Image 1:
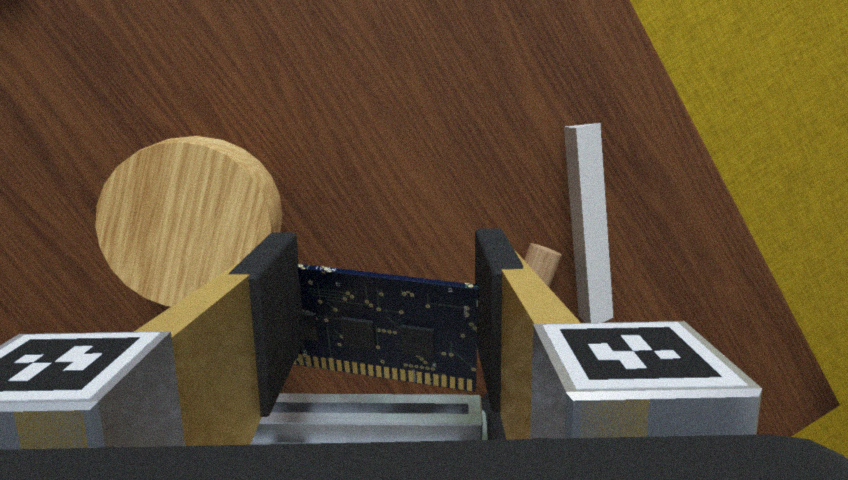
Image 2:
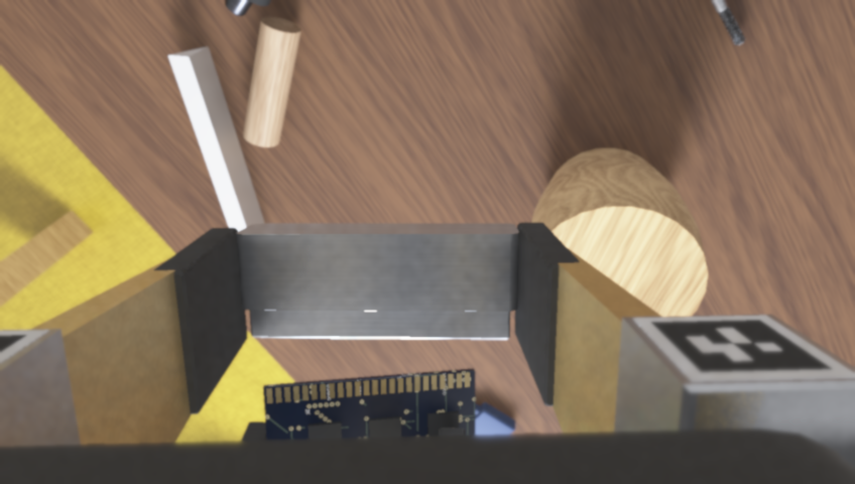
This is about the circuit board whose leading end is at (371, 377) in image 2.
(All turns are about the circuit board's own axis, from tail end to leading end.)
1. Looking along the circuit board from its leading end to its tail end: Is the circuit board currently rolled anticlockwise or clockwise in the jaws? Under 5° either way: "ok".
Anticlockwise
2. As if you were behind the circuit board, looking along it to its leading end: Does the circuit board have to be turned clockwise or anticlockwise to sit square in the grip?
Anticlockwise
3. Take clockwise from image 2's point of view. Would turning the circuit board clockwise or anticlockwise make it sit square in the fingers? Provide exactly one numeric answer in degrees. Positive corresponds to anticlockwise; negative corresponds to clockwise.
-14
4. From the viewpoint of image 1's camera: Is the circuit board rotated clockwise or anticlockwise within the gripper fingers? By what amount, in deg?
14° clockwise
